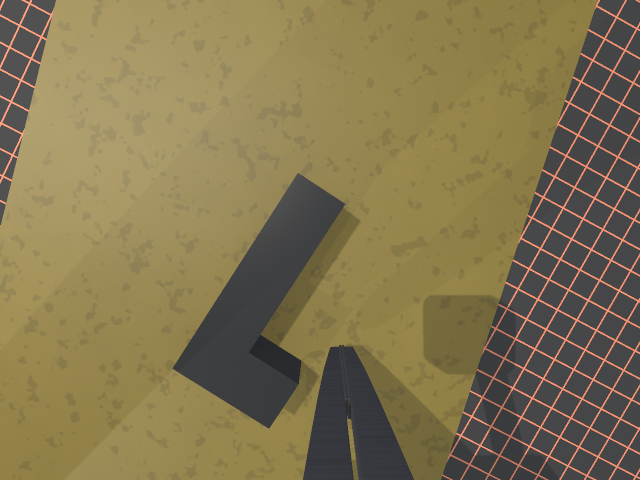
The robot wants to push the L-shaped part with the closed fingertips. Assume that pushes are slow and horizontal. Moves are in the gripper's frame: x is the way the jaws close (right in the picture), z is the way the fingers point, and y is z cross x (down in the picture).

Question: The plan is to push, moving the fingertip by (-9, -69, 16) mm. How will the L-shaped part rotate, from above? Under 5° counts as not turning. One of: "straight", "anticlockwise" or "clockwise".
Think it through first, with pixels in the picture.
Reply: The push goes from (341, 353) to (319, 207).
In the picture, it goes mostly up.
The center of mass is at (262, 301).
The push's line passes right of the center of mass.
Pushing up, right of the center of mass, turns it counterclockwise.
Answer: anticlockwise
